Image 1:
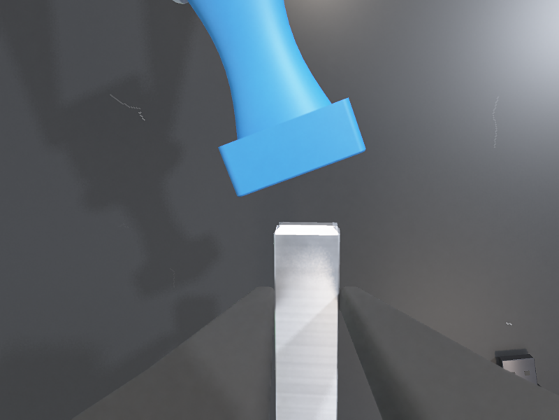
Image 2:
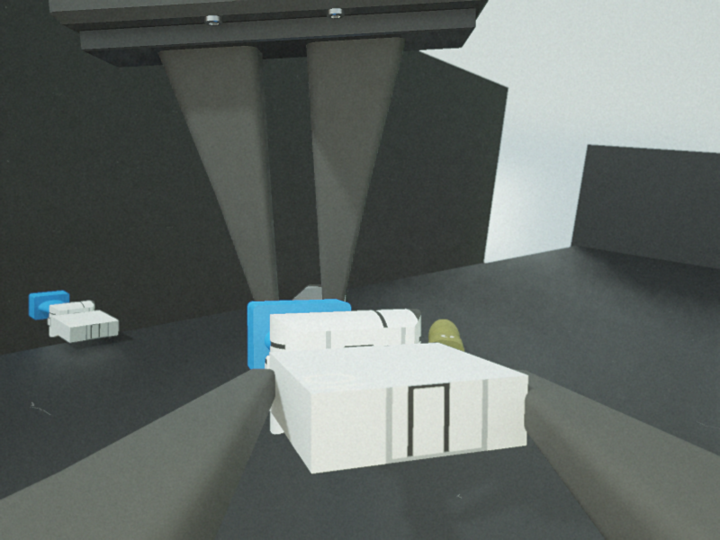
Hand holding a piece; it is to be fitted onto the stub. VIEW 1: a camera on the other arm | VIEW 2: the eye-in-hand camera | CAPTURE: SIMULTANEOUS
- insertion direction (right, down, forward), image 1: [0.01, 0.98, 0.18]
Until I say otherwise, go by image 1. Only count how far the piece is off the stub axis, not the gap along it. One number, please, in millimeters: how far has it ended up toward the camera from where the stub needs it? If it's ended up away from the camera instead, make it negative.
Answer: +6 mm
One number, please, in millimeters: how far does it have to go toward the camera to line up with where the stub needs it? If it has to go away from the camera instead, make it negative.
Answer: -6 mm
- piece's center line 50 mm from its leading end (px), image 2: (352,371)
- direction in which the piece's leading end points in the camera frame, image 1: [0.35, 0.92, 0.16]
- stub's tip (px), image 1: (307,223)
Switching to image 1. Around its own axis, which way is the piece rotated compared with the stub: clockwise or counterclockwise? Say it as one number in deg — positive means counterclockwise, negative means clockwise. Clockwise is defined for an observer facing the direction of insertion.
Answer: +3
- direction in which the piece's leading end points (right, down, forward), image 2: [-0.33, -0.05, 0.94]
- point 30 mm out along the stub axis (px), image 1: (307,83)
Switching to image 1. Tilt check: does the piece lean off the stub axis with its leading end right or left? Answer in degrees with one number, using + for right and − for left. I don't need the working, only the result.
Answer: +20
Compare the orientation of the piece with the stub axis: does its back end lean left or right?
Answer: left
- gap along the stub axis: 12 mm
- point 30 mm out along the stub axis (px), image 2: (280,367)
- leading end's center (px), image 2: (294,333)
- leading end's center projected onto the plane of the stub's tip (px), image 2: (300,325)
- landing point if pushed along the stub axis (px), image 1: (301,229)
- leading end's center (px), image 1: (301,169)
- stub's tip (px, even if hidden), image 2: (295,344)
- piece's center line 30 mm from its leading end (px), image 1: (248,25)
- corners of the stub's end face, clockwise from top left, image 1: (279,221), (336,221), (337,227), (276,226)
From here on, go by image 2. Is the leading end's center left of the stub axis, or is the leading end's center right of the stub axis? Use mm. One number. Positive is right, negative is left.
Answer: +1
